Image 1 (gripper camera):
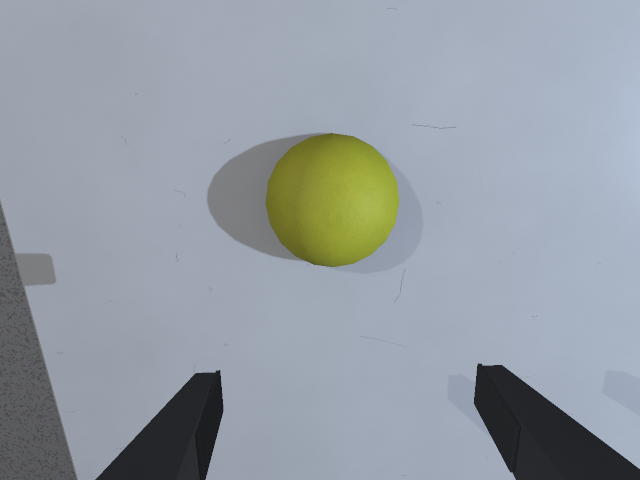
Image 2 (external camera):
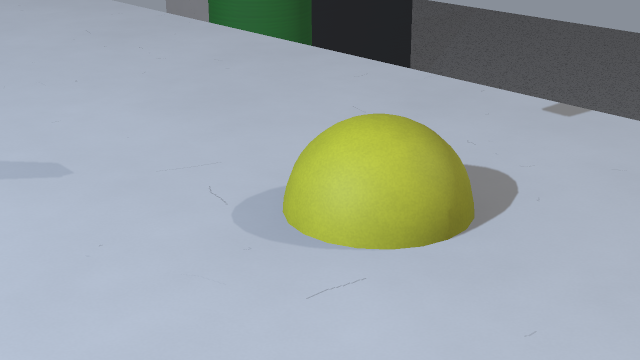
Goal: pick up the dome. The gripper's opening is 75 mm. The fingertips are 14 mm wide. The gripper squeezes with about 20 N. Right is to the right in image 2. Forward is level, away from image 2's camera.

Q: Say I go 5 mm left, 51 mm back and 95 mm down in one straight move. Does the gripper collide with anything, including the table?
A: Yes
